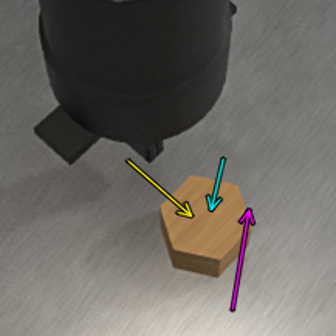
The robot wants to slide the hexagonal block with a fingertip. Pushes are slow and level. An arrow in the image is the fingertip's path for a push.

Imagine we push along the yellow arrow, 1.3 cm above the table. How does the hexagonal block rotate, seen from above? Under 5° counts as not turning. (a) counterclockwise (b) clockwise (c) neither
c
